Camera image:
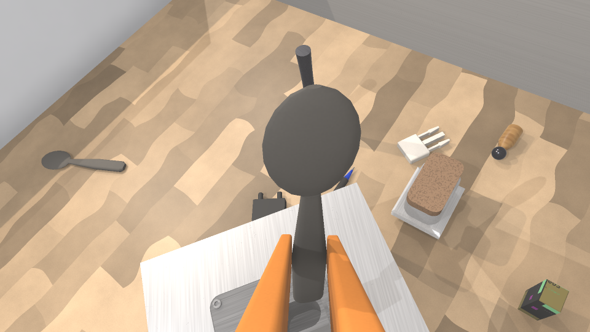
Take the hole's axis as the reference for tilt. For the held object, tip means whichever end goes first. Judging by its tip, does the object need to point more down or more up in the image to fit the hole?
up
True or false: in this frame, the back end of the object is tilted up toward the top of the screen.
True
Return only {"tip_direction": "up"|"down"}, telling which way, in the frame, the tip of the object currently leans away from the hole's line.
{"tip_direction": "down"}
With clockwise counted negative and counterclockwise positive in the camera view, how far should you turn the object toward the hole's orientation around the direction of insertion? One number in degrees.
+8°
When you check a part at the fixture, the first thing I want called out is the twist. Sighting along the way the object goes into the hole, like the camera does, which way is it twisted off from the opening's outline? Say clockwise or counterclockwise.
clockwise
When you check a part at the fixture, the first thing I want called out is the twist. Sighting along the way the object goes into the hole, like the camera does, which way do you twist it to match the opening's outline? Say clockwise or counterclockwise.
counterclockwise
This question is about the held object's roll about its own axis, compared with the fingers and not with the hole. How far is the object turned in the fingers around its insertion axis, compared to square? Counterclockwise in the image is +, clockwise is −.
12°
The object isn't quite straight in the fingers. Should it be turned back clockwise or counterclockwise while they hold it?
It should be turned back clockwise, 12 degrees.
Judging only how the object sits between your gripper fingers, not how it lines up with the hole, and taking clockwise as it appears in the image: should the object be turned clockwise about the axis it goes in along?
Yes
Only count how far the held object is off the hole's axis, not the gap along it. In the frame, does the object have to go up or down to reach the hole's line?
It has to go down in the frame.
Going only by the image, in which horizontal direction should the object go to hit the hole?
Leftward
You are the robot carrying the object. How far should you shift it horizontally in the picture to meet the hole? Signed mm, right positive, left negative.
-4.4 mm
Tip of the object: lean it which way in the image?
Right
